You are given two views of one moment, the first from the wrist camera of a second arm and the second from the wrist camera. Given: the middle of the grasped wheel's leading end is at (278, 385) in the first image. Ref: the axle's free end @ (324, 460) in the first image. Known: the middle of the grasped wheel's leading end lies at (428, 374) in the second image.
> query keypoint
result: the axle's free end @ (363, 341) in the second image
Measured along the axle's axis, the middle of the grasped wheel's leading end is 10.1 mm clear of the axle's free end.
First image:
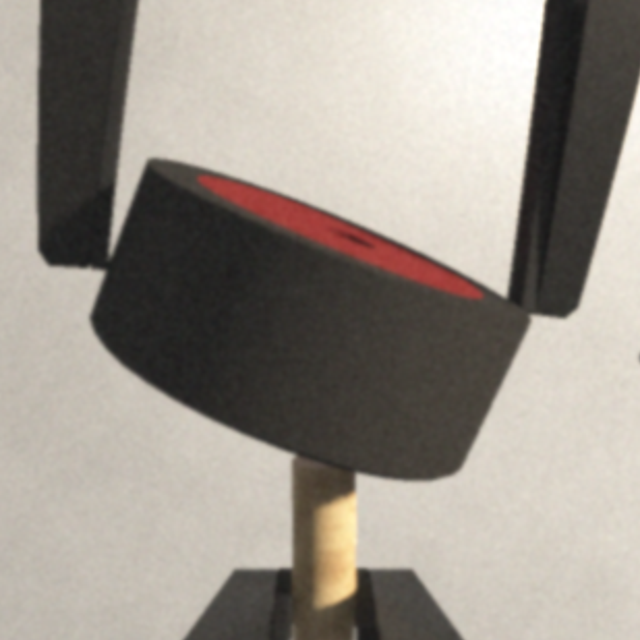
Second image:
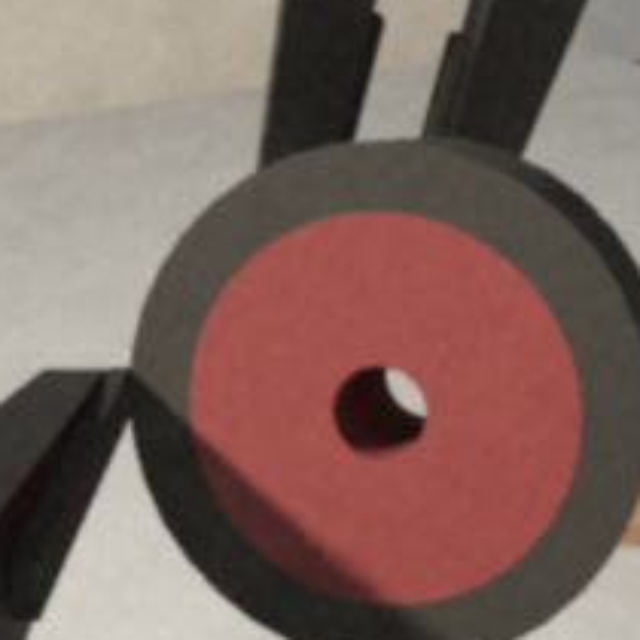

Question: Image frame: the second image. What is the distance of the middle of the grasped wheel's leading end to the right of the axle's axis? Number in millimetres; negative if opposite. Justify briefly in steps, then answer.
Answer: Leading end at (428, 374), axle at (363, 341)
Gap along the axis ≈ 10.1 mm
Pushed straight on, it lands at (415, 344)
Its miss has a component of 47.7 px right
Scale that way ≈ 8.85 px/mm
Offset = 47.7 / 8.85 = 5.4 mm
Answer: +5.4
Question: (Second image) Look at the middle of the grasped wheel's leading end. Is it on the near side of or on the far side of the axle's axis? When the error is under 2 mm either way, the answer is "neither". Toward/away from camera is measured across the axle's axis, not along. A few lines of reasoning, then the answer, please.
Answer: The second image: leading end at (428, 374), axle at (363, 341)
The first image: leading end at (278, 385), axle at (324, 460)
Let g be the gap along the axis, d the offset away from the second image's camera, and s the offset to the right in the second image
s ≈ 5.4 mm
In the second image it looks 5.5 mm out along the axis: 0.33 g + 0.94 d - 0.05 s = 5.5
In the first image it looks 9.5 mm out along the axis: 0.97 g + 0.21 d - 0.14 s = 9.5
Solving: g = 10.0 mm, d = 2.6 mm
Answer: far side
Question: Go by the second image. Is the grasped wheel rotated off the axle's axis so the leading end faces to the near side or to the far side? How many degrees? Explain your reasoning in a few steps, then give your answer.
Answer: Leading end at (428, 374)
20 mm back along its center line: (381, 411)
If it were straight, that would be at (457, 445)
The difference has a component of 51.4 px to the near side
At about 9.7 px/mm, that's 51.4 / 9.7 = 5.3 mm
Its back end leans asin(5.3 / 20) = 15° that way, so its leading end points to the far side
Answer: far side, 15°
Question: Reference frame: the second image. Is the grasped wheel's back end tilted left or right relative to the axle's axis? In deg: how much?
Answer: left, 16°
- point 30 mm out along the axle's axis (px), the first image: (325, 228)
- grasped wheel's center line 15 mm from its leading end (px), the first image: (323, 277)
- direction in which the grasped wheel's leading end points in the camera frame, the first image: [-0.38, 0.87, 0.32]
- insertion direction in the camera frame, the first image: [0.00, 0.96, 0.28]
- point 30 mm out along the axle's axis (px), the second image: (395, 441)
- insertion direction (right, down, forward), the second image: [-0.13, -0.24, 0.96]
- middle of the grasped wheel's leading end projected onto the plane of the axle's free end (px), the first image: (278, 461)
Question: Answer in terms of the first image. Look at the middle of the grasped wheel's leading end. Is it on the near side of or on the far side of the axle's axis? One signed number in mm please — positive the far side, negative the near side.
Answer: -0.7
